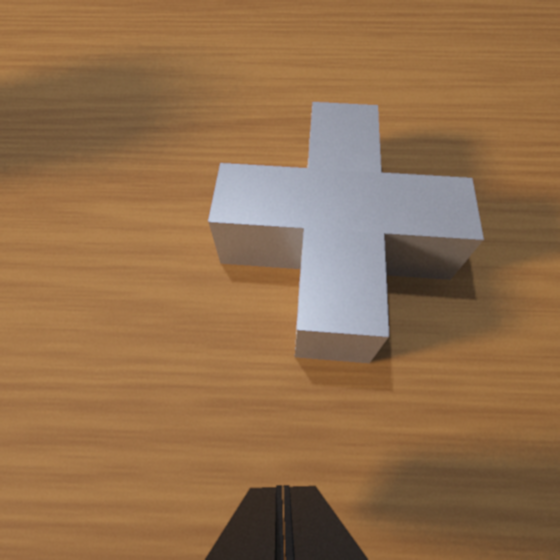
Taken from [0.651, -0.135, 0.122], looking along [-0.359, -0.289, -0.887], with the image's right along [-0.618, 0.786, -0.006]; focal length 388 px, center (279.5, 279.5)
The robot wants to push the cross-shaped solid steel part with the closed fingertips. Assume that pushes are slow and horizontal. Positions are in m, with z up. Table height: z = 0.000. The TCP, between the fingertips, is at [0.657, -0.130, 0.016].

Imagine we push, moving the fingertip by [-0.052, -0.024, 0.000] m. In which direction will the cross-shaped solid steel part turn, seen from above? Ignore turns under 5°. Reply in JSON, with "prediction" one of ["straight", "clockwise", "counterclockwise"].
{"prediction": "straight"}
